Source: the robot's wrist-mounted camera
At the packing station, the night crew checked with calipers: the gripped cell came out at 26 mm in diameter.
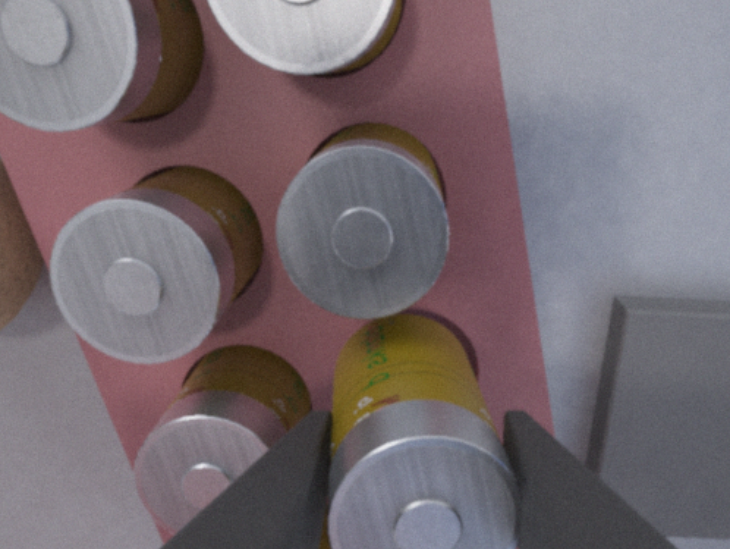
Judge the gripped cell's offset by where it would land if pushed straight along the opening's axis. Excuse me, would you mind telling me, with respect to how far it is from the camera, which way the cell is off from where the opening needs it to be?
Too near the camera
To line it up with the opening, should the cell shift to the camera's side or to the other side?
the other side
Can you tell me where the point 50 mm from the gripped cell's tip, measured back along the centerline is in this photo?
[427, 525]
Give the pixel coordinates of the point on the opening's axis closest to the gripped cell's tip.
[412, 399]
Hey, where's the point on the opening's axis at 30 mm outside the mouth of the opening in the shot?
[412, 439]
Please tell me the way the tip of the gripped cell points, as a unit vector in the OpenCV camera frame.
[-0.08, -0.41, 0.91]
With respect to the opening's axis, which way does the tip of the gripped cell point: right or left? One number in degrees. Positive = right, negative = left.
-4
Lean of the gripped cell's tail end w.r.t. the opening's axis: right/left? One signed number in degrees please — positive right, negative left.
4
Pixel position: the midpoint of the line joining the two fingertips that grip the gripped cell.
[418, 435]
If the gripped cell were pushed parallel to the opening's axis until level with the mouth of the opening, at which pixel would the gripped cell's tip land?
[402, 354]
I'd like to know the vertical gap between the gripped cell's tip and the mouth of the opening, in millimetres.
13 mm
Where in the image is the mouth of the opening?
[412, 374]
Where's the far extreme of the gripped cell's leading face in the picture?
[401, 439]
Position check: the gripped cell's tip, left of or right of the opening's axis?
Left
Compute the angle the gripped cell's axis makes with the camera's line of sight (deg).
23 degrees
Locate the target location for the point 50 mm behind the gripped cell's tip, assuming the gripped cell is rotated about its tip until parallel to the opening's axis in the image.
[398, 525]
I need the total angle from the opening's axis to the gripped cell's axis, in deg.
4 degrees
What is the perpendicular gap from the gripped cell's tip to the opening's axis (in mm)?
5 mm
